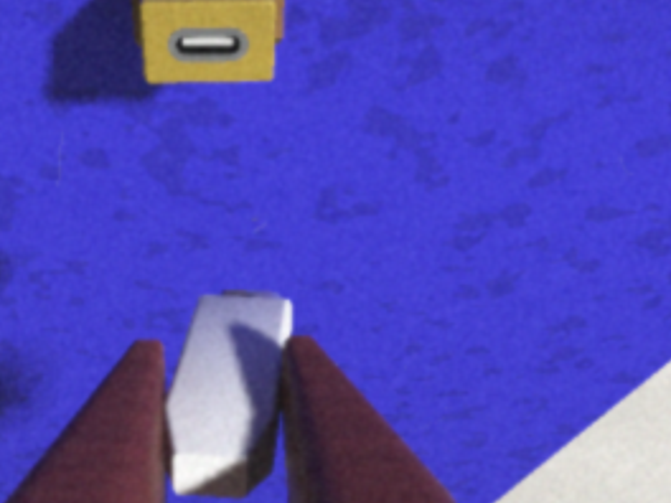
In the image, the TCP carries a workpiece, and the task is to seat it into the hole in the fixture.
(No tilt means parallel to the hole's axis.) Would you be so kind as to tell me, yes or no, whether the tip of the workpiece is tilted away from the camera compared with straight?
Yes
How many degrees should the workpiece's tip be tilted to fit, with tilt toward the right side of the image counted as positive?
-7°
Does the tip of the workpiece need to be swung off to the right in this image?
No.
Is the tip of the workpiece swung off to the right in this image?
Yes.
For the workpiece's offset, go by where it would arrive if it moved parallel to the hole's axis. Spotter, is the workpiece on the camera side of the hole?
No
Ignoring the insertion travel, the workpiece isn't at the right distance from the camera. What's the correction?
Bring it closer to the camera.
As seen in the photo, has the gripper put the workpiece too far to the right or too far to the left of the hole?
It has put it too far to the right.
